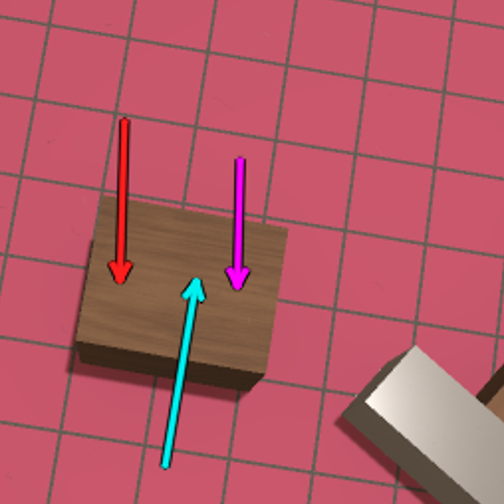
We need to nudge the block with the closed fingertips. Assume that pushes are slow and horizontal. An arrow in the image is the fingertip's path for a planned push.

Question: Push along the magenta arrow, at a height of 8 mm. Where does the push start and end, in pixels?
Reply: From (240, 160) to (237, 286)

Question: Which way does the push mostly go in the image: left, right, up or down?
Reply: down

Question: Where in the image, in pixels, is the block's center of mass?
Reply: (179, 298)

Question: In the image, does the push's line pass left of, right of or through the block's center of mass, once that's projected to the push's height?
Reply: Right of it

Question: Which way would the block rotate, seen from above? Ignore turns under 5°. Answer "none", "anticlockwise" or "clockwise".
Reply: clockwise
